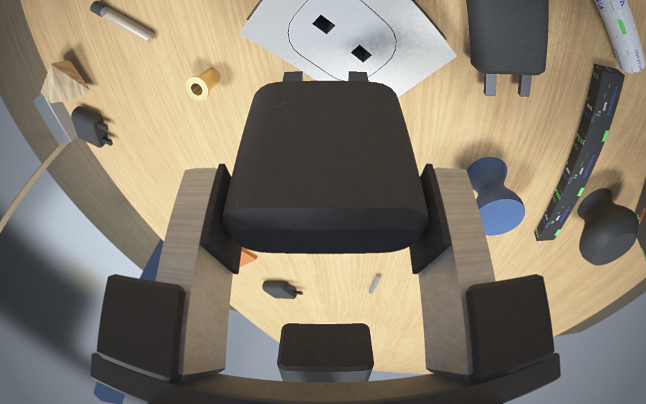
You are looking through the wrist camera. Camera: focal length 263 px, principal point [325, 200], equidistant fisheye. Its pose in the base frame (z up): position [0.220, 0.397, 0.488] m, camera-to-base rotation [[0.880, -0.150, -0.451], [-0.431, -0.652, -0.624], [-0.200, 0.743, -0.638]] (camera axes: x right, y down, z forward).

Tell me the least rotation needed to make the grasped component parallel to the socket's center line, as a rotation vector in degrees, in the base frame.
[0, 0, 0]
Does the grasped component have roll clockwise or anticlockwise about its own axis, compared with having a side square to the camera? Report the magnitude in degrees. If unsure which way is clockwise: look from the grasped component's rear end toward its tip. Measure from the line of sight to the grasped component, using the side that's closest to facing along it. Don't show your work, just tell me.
0 degrees
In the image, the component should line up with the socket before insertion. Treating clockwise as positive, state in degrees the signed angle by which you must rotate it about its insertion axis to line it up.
+40°
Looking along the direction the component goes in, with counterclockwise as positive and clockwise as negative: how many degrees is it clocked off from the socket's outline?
40°
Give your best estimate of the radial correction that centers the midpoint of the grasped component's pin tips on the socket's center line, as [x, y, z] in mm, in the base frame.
[7.1, -2.6, -1.4]
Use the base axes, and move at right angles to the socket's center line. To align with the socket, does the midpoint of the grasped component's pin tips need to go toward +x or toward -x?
+x
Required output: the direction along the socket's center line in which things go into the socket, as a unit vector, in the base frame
[-0.10, 0.24, -0.96]
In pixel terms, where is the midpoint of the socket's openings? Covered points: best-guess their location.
[343, 39]
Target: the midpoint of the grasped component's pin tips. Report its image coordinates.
[325, 74]
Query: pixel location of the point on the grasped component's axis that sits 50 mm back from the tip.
[325, 198]
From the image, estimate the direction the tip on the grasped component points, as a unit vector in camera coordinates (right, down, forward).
[0.00, -0.86, 0.51]
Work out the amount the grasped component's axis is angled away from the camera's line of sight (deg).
32 degrees
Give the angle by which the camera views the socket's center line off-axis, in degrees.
25 degrees
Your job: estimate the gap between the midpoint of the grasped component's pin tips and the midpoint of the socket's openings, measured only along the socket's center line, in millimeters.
29.3 mm
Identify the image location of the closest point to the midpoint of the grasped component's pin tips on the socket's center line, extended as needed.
[347, 73]
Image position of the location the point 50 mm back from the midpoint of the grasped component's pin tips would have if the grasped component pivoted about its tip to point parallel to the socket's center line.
[325, 198]
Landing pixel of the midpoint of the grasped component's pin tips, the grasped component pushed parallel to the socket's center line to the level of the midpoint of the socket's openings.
[325, 40]
